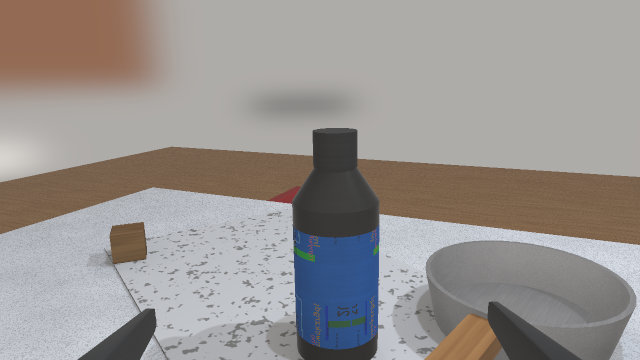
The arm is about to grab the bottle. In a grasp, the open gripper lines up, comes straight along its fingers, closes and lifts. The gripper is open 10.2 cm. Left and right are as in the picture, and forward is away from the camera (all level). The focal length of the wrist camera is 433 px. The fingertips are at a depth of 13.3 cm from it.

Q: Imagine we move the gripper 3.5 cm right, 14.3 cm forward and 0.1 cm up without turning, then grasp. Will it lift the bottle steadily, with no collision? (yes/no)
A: no

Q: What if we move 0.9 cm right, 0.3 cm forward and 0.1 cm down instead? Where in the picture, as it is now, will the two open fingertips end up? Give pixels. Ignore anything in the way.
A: [188, 313] and [514, 307]

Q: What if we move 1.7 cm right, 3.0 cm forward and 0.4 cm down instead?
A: [230, 282] and [502, 277]
